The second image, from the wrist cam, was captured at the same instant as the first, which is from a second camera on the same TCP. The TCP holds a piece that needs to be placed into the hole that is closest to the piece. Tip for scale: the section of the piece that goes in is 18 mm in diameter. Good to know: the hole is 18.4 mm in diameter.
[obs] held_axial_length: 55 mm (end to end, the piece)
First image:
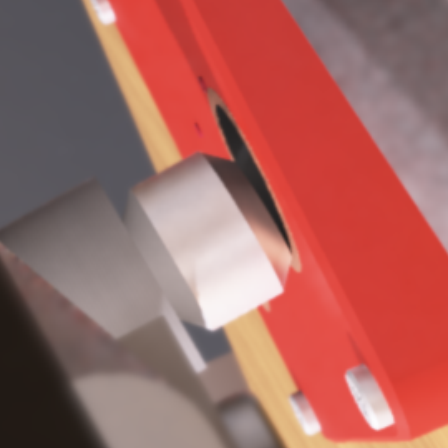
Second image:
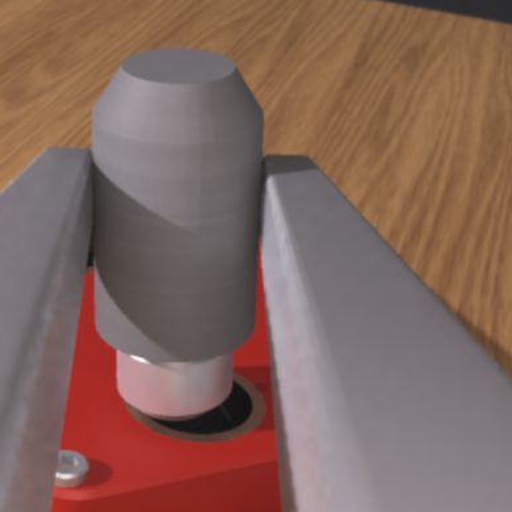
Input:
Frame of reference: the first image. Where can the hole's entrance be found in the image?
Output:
[253, 178]
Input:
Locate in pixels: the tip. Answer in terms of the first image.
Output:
[260, 209]
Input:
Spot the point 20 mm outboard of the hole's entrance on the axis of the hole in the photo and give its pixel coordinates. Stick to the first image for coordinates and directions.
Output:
[88, 252]
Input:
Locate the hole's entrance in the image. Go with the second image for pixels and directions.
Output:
[194, 400]
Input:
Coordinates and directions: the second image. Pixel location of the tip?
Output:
[174, 397]
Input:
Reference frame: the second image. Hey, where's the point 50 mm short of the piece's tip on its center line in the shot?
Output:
[178, 98]
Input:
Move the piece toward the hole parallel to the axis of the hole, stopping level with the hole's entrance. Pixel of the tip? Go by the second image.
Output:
[174, 401]
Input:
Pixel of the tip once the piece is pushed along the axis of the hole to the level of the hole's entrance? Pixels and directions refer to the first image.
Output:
[266, 206]
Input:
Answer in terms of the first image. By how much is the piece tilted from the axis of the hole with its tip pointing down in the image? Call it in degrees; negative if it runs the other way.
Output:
-5
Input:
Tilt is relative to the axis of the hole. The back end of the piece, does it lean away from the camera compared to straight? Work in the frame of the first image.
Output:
Yes
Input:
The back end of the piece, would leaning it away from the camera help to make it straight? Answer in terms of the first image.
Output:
No
